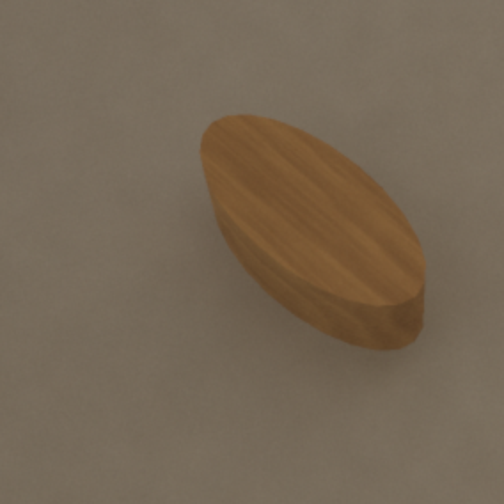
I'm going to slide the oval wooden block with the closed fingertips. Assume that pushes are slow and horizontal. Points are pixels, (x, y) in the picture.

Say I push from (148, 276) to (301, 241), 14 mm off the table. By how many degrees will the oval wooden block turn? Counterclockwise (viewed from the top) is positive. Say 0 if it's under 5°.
0
